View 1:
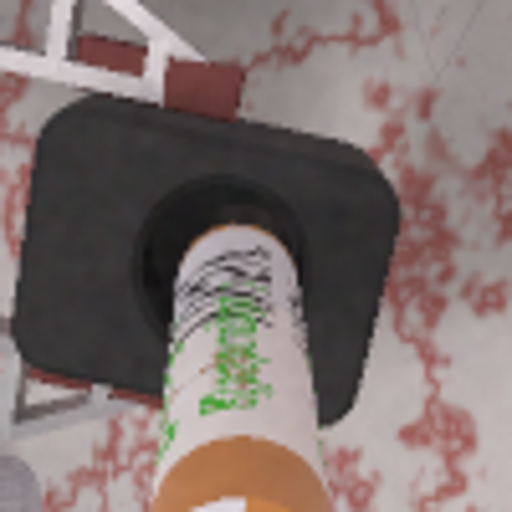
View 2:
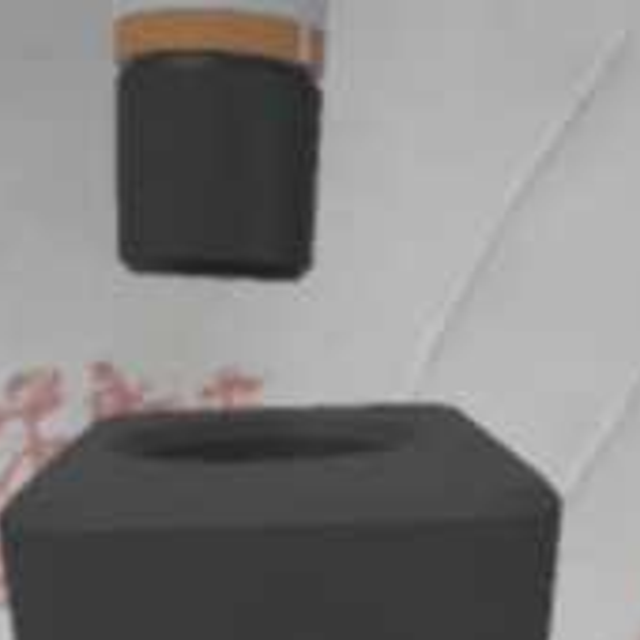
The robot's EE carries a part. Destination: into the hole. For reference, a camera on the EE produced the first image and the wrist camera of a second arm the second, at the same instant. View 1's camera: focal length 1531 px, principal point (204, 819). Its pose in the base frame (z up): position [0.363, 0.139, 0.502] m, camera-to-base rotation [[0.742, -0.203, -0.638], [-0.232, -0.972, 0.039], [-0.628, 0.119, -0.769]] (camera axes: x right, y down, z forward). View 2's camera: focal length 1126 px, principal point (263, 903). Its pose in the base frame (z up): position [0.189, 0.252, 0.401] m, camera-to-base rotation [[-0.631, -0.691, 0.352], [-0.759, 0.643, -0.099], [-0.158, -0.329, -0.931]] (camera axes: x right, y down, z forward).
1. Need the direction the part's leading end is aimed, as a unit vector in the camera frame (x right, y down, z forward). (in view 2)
[-0.05, 0.88, 0.47]
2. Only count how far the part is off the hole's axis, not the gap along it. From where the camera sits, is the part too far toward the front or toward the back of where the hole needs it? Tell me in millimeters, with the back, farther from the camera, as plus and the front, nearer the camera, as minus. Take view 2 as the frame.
+1.7 mm
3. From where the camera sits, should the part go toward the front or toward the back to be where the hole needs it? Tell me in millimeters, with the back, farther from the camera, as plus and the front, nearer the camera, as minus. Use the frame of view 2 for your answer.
-1.7 mm
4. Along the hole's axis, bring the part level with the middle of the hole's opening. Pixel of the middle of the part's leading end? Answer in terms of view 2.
(222, 436)
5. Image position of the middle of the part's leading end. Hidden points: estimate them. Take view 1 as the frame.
(236, 262)
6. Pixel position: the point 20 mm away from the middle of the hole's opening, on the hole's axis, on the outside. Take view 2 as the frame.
(253, 131)
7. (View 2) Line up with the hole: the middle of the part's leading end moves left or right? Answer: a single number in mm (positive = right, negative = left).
3.2
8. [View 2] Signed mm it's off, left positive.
3.2 mm
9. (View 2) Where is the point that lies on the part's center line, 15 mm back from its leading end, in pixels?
(220, 29)
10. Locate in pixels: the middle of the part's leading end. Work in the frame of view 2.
(215, 277)
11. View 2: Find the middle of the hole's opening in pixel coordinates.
(262, 437)
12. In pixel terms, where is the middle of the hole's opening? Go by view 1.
(221, 272)
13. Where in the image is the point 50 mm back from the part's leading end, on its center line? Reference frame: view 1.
(238, 377)
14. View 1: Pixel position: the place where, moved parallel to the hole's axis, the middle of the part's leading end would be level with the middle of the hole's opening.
(237, 250)
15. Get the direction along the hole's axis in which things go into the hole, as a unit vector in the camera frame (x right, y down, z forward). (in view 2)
[0.03, 0.87, 0.49]
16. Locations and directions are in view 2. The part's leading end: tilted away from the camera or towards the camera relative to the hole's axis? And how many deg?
towards, 2°
